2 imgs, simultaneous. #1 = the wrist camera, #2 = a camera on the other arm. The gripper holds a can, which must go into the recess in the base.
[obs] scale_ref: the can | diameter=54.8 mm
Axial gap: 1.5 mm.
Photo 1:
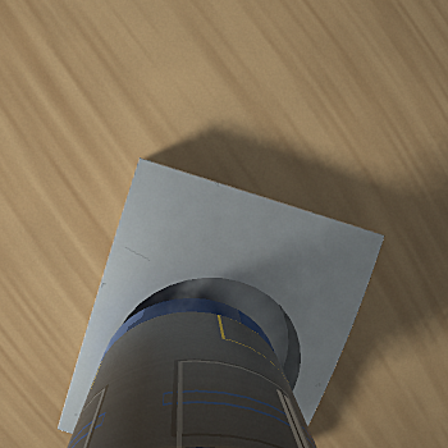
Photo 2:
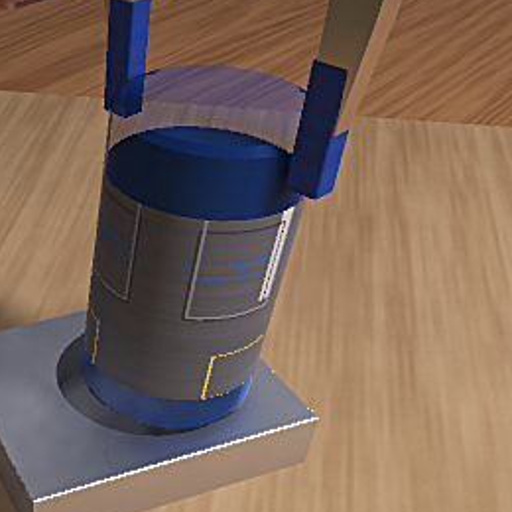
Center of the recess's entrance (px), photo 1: (206, 369)
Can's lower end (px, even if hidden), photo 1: (189, 376)
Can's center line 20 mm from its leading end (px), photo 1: (190, 410)
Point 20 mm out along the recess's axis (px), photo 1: (213, 399)
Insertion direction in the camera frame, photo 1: [0.00, 0.00, 1.00]
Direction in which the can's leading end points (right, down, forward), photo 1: [0.04, -0.04, 1.00]
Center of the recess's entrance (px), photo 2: (146, 373)
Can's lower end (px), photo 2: (163, 375)
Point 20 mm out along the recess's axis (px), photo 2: (152, 324)
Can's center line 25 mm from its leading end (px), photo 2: (176, 313)
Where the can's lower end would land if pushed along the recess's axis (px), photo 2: (162, 379)
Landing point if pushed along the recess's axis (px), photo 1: (189, 374)
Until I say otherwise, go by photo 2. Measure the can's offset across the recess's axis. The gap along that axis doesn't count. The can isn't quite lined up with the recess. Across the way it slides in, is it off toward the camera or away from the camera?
toward
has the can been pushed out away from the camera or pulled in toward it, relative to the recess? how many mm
pulled in toward the camera, 2.3 mm
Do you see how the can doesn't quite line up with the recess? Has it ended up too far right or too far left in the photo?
It's ended up too far right.
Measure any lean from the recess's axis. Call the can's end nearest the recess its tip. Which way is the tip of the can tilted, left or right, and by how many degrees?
Left, 3 degrees
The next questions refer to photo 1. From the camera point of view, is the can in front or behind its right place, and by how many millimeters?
Behind, 0.9 mm
